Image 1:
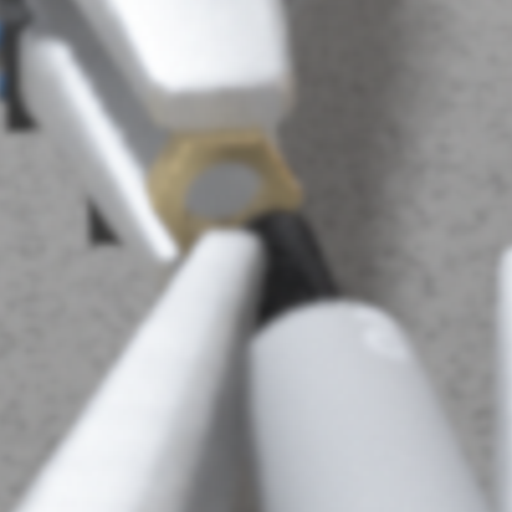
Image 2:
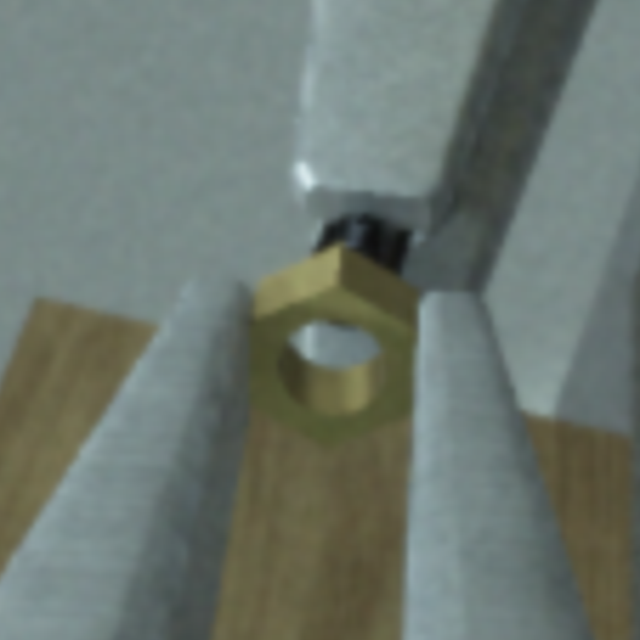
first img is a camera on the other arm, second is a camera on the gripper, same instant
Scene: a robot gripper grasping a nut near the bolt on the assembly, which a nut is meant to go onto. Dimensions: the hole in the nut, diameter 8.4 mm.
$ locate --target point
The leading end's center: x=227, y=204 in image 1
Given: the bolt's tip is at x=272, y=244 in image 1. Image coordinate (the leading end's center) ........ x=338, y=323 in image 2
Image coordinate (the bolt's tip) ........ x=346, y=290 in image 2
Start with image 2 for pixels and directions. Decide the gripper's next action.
Tilt the nut's back end 7° left, pivoting on its leading end. Move the nut 0.0026 m away from the camera. Then guide it straight on.
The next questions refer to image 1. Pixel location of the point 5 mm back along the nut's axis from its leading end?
x=220, y=185
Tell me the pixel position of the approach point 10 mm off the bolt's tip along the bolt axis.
x=252, y=193
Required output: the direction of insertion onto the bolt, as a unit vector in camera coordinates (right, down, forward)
[0.28, 0.37, -0.89]
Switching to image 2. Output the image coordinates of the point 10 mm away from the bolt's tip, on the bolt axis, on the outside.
x=324, y=347
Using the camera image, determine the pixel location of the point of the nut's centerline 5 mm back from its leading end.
x=333, y=356
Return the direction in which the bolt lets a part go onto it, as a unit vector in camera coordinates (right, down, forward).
[0.14, -0.35, 0.93]
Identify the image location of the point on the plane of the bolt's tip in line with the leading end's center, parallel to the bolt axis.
x=359, y=266
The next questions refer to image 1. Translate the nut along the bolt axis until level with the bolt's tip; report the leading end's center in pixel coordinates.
x=245, y=257
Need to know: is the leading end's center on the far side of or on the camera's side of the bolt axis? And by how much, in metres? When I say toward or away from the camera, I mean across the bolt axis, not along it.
far side, 0.0002 m
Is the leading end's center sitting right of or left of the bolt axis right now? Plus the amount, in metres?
left, 0.0026 m
